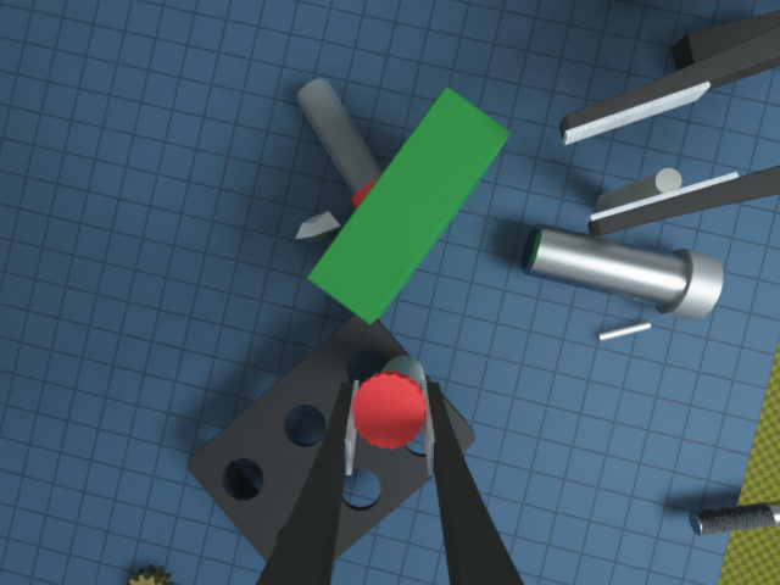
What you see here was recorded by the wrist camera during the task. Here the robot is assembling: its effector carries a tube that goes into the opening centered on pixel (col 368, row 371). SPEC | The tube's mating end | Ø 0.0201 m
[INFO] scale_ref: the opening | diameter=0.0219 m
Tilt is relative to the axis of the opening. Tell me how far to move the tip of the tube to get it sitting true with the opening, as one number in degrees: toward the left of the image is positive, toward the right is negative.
3°
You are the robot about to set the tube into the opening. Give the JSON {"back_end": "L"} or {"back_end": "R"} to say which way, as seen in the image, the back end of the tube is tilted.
{"back_end": "L"}
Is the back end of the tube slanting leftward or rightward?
It slants leftward.
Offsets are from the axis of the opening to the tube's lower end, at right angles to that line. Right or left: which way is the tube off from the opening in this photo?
It's off to the right.
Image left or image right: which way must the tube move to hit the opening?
Image left
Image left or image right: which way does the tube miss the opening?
Image right
